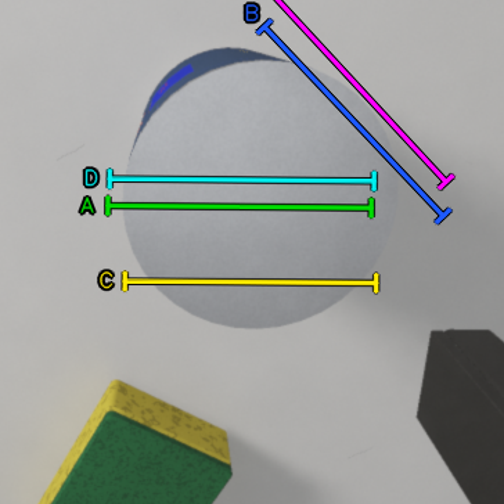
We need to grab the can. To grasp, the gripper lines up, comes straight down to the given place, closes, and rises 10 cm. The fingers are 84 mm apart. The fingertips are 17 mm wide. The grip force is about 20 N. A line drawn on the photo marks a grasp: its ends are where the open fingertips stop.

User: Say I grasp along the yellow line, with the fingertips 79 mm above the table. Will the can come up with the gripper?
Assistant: No.
